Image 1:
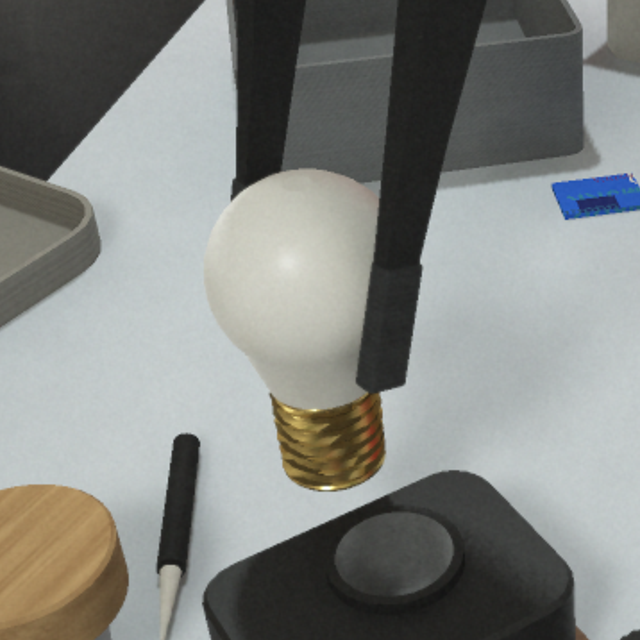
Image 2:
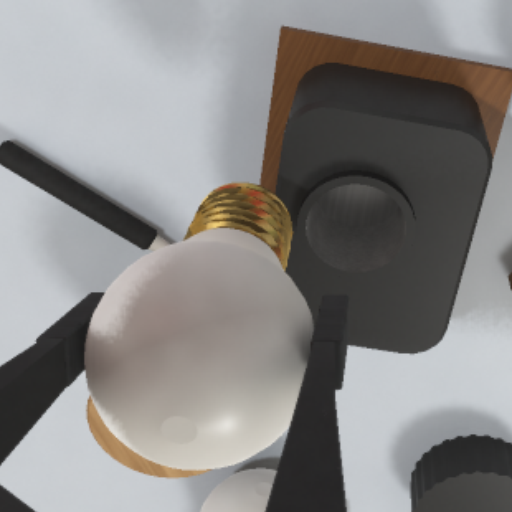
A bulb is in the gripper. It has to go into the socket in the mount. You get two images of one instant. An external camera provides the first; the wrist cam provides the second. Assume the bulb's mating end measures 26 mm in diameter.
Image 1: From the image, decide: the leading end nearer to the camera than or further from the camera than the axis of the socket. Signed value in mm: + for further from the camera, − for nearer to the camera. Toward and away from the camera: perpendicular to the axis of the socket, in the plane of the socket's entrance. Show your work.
Image 1: leading end at (334, 459), socket at (394, 552)
Image 2: leading end at (244, 224), socket at (356, 229)
Let g be the gap along the axis, d the offset away from image 1's camera, and s the offset to the right in image 1
s ≈ -10.9 mm
In image 1 it looks 24.4 mm out along the axis: 0.72 g + 0.7 d + 0.02 s = 24.4
In image 2 it looks 0.4 mm out along the axis: 0.49 g - 0.43 d - 0.76 s = 0.4
Solving: g = 7.8 mm, d = 27.2 mm
So: 27.2
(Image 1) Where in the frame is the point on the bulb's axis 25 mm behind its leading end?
(323, 378)
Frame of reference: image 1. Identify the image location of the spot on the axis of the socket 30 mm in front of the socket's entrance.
(382, 455)
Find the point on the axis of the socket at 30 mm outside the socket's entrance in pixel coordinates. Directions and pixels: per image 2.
(352, 290)
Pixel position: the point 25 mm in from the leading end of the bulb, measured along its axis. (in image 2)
(228, 274)
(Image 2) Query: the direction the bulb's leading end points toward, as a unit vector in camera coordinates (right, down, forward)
[0.00, -0.46, 0.89]
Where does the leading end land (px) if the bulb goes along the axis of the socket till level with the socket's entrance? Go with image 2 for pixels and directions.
(249, 210)
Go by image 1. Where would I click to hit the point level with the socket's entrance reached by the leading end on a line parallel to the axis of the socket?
(338, 482)
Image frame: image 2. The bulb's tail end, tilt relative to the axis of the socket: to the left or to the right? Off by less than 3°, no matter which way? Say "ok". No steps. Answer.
ok
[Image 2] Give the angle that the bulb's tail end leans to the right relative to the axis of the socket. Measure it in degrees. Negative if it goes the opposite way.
0
